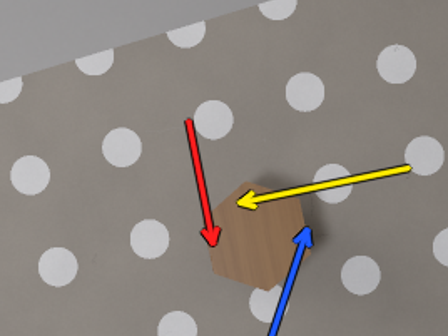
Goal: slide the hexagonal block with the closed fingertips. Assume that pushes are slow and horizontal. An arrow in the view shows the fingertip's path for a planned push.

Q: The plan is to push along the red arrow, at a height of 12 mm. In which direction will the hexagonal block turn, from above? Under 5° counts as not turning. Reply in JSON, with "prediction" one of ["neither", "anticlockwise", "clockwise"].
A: {"prediction": "anticlockwise"}
